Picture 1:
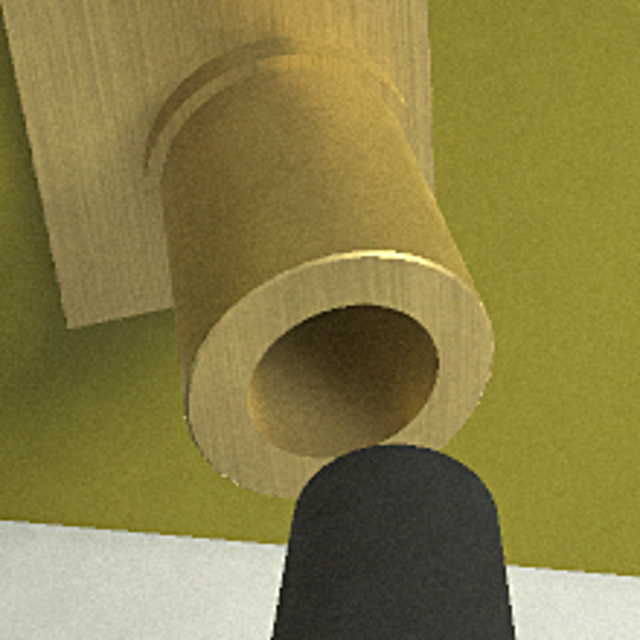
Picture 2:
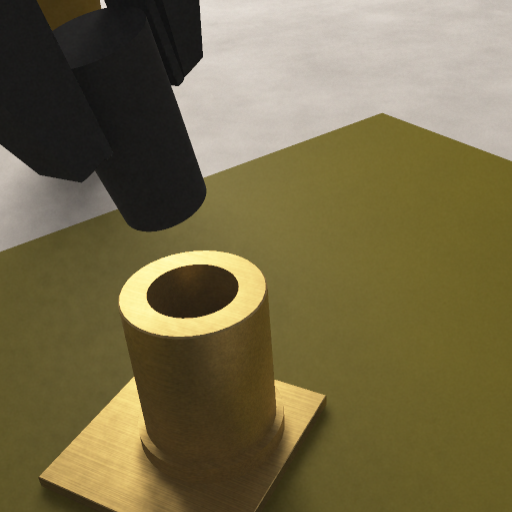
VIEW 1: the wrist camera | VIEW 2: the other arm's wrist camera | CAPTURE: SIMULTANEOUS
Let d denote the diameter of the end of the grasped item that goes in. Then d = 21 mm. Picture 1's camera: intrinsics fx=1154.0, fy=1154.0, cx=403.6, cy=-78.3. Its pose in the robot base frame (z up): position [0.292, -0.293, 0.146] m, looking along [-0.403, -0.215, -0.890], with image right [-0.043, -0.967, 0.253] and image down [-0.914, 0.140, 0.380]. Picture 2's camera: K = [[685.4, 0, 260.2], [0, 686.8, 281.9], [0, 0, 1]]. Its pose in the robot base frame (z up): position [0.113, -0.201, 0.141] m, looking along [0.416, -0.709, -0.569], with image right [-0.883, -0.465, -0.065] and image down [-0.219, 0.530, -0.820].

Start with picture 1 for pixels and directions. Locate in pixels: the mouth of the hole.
[345, 383]

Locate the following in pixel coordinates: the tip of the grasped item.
[395, 526]

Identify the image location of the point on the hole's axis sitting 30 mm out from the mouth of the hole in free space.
[415, 633]

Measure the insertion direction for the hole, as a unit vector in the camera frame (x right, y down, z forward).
[-0.25, -0.38, 0.89]

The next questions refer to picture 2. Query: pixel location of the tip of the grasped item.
[164, 201]

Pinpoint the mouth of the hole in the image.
[192, 289]

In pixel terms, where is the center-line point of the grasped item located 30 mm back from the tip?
[108, 81]

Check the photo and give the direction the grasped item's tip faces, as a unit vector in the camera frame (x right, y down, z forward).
[0.26, 0.67, 0.69]

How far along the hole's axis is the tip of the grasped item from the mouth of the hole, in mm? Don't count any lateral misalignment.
22.4 mm

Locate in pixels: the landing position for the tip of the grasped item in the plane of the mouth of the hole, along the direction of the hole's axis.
[178, 285]

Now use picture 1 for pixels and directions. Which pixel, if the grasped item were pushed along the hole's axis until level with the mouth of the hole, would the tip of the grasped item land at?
[345, 354]

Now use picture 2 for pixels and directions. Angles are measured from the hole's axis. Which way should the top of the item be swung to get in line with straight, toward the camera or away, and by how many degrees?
Away from the camera, 8.7°

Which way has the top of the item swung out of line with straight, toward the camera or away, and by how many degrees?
Toward the camera, 8.7°

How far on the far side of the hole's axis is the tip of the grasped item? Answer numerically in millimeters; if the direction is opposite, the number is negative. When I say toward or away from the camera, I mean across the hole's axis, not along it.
2.8

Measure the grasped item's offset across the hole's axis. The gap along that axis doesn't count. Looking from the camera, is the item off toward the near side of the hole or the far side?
Far side

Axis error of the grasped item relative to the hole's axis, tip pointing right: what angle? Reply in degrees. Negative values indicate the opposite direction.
13.0

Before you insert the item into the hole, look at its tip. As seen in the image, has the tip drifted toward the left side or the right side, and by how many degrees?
The right side, 13.0 degrees

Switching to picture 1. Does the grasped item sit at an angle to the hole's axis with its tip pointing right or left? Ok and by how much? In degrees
right, 13.8°

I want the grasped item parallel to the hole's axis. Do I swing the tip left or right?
left
